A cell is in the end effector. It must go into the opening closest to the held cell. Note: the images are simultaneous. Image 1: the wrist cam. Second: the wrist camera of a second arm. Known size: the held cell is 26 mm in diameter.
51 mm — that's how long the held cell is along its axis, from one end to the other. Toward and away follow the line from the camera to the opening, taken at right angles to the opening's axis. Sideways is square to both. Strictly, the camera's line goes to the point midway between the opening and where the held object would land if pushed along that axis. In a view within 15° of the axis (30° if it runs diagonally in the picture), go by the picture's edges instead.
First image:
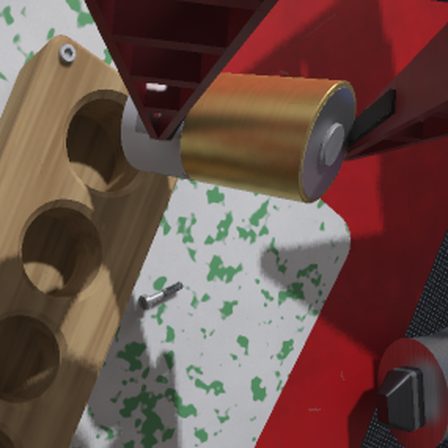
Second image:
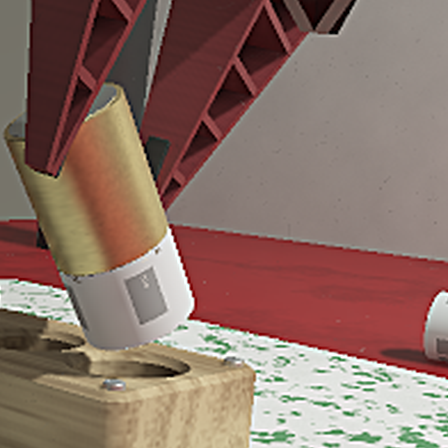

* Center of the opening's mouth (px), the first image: (109,144)
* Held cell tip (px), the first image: (150,121)
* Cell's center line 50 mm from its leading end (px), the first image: (328,145)
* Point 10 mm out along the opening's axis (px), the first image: (127,136)
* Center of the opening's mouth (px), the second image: (126,363)
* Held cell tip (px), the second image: (139,319)
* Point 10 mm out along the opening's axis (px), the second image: (129,322)
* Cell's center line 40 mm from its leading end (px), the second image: (79,156)
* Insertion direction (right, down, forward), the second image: [-0.06, 0.95, 0.30]
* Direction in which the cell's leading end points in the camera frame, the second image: [0.33, 0.77, 0.54]
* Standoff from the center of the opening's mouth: 12 mm
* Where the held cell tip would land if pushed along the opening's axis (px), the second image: (136,370)
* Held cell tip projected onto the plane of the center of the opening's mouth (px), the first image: (128,131)
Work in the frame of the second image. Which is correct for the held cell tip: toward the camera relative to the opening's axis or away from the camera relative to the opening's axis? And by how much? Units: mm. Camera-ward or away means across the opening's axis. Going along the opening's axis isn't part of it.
Toward, 7 mm
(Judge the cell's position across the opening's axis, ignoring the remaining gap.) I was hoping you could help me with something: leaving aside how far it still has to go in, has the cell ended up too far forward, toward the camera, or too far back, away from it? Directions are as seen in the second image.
forward
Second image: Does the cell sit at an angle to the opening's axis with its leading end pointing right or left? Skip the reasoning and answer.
Right
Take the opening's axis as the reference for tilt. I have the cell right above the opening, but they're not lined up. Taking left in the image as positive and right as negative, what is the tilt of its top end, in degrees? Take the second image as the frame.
22°
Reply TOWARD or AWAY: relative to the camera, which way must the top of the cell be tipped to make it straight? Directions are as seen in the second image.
AWAY
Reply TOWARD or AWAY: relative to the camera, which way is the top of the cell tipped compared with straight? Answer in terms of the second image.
TOWARD
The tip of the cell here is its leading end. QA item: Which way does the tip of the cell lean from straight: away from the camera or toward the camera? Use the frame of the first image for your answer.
The tip leans 15° toward the camera.
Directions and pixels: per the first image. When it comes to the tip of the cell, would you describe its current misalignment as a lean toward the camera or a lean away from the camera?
Toward
